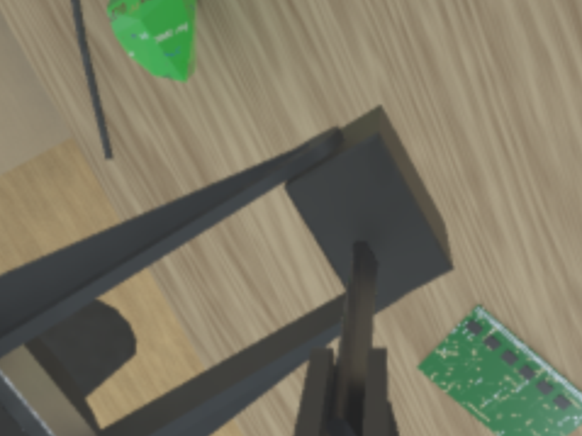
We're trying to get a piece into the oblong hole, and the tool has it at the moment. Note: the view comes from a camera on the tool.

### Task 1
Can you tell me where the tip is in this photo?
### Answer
(365, 256)
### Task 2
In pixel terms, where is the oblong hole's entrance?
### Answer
(365, 256)
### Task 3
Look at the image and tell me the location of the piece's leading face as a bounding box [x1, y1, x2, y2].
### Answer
[353, 241, 377, 271]
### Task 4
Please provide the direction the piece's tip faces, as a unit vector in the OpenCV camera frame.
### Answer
[0.04, -0.47, 0.88]
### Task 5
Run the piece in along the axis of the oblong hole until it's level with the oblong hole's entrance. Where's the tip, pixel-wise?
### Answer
(366, 248)
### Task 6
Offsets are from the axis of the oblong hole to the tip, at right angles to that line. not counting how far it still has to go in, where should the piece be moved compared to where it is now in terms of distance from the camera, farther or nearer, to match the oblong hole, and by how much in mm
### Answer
farther, 1.9 mm
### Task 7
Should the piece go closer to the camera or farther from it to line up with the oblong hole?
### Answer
Farther
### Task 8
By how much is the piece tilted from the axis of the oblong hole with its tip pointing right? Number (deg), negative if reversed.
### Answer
0
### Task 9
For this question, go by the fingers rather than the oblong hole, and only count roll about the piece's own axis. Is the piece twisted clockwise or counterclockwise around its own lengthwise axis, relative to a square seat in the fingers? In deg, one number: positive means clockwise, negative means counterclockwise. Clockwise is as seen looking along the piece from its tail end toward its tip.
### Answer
-30
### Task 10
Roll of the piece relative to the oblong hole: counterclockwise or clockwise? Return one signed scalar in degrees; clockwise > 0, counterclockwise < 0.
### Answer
0
